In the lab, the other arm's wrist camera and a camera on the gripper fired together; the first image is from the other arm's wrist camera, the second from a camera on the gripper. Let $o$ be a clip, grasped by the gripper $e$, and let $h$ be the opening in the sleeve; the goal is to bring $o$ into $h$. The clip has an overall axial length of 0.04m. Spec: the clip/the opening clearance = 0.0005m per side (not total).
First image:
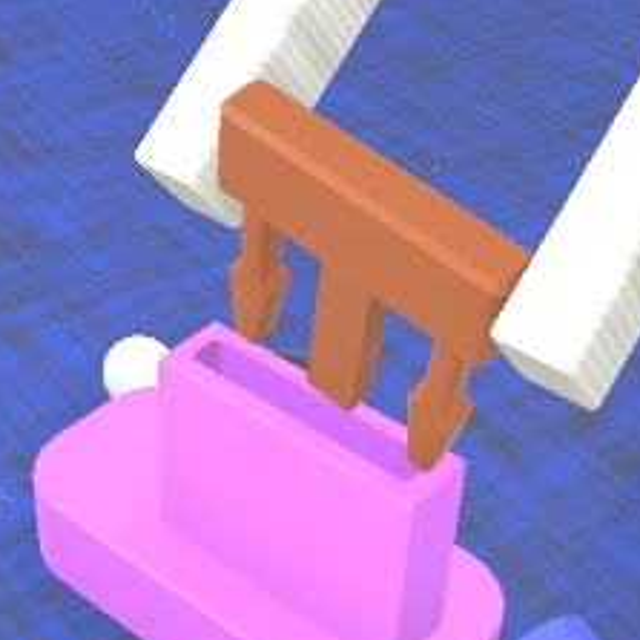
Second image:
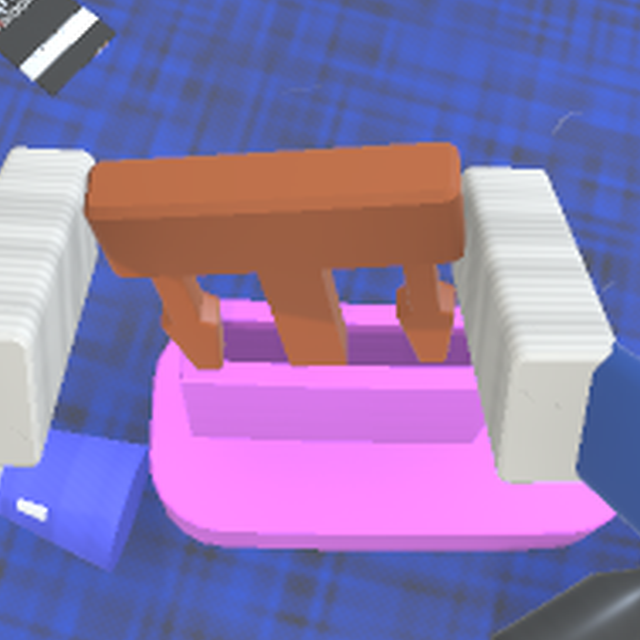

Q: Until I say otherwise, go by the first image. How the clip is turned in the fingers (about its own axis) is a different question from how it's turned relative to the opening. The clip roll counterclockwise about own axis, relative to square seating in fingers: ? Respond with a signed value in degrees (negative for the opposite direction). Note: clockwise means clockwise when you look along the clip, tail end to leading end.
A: -1

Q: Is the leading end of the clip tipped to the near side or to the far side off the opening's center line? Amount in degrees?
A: Far side, 15°

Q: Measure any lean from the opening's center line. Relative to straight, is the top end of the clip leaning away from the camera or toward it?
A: It leans 15 degrees toward the camera.

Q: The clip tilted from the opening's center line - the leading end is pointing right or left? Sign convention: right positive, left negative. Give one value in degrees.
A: -3

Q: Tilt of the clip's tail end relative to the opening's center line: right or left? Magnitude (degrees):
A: Right, 3°

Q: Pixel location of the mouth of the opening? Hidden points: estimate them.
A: [306, 406]

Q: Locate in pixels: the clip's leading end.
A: [338, 389]

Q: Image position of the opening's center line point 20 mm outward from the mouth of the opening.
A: [313, 284]

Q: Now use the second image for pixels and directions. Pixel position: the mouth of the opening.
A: [345, 344]

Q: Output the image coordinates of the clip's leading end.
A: [320, 351]

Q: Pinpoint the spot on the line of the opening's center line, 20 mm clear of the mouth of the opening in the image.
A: [355, 294]

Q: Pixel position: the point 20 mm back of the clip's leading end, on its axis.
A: [295, 274]

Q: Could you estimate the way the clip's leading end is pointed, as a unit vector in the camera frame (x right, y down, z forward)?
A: [0.09, 0.65, 0.75]

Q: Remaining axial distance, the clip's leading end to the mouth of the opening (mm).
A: 3.6 mm

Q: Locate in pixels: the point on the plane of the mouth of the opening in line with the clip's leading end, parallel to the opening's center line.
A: [318, 359]

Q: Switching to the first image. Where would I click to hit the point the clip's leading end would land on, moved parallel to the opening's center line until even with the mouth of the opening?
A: [337, 410]
